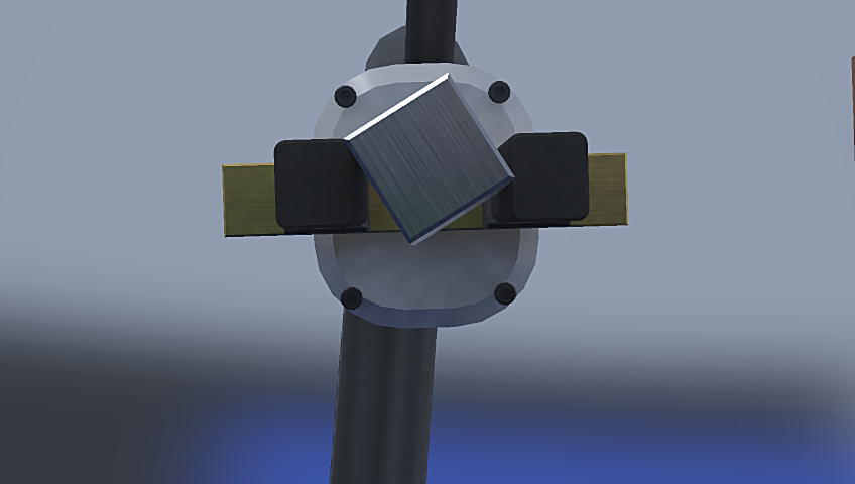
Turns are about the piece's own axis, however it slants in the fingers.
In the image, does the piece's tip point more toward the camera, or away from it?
toward
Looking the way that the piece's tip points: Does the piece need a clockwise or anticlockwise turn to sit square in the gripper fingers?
anticlockwise
